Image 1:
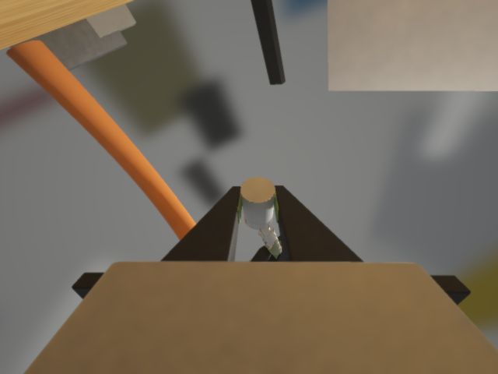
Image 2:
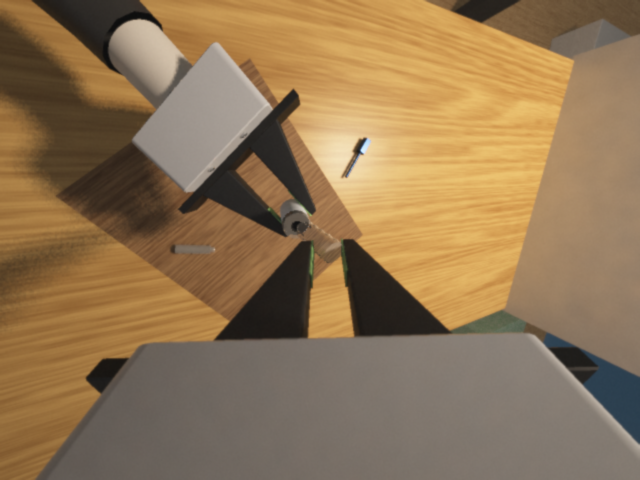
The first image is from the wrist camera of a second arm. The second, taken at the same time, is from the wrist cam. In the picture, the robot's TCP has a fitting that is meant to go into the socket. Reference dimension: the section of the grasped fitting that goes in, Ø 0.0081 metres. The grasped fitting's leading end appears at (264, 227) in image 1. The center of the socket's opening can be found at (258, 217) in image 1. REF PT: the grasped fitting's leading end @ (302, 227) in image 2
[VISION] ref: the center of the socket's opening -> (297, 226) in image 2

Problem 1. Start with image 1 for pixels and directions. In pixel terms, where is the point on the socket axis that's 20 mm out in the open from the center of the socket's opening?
(258, 229)
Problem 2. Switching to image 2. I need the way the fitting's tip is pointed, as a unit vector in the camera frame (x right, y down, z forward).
[-0.40, -0.31, 0.86]
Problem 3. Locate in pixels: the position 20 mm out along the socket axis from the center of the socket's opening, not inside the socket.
(300, 239)
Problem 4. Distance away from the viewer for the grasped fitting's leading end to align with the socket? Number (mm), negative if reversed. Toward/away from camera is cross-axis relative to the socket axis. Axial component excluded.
4.3
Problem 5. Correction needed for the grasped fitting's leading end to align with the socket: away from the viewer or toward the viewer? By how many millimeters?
4.3 mm away
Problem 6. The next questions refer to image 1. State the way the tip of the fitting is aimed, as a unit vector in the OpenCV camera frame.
[-0.30, -0.64, -0.71]
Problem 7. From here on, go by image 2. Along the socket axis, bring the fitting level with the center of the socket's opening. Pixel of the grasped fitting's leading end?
(299, 220)
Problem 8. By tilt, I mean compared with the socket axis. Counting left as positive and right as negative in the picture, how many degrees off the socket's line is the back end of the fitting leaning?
-13°
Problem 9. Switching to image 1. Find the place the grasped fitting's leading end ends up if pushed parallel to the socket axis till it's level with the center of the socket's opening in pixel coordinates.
(264, 219)
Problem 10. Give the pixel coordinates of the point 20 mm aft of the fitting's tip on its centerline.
(269, 238)
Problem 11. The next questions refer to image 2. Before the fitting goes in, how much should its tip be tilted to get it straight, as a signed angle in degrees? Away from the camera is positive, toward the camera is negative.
-6°
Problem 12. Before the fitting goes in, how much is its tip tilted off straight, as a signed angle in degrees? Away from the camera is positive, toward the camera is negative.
+6°
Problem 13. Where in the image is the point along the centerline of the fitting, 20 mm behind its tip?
(312, 236)
